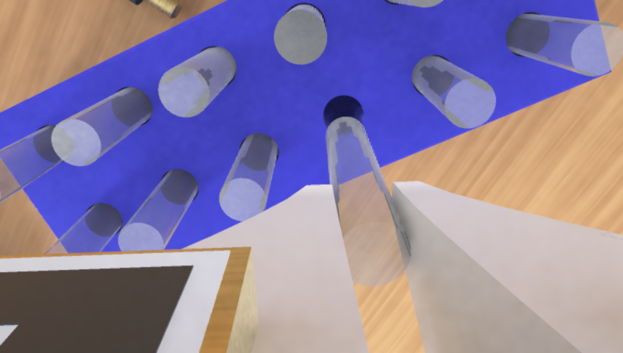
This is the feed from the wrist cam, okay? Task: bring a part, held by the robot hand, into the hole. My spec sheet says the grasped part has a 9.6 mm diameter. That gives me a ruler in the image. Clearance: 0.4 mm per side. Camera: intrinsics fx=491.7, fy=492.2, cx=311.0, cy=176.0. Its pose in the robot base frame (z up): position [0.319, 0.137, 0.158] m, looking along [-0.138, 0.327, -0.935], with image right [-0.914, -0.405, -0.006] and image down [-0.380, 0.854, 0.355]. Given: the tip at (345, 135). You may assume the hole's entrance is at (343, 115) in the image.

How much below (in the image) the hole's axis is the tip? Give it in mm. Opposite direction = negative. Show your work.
Tip at (345, 135), hole at (343, 115)
Gap along the axis ≈ 10.2 mm
Pushed straight in, it lands at (343, 124)
Its miss has a component of 9.1 px down in the image
Scale that way ≈ 3.8 px/mm
Offset = 9.1 / 3.8 = 2.4 mm
Final answer: 2.4

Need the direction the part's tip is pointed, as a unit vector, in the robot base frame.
[0.00, 0.01, -1.00]

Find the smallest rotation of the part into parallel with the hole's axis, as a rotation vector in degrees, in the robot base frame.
[0, 0, 0]
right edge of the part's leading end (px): (363, 135)
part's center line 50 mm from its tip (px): (368, 229)
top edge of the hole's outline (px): (343, 95)
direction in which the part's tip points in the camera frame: [0.00, -0.35, 0.94]
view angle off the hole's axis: 14°
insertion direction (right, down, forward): [0.01, -0.35, 0.93]
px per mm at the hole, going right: 3.9
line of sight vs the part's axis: 16°
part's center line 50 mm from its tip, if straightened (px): (365, 231)
